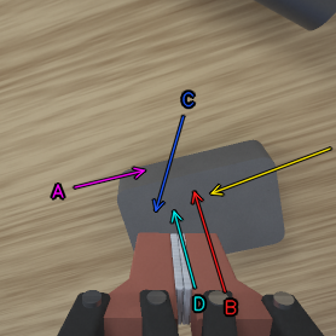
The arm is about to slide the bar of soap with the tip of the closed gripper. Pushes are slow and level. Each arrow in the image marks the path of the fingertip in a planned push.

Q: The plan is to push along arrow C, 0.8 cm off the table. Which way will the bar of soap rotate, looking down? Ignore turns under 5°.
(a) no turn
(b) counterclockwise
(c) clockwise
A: b
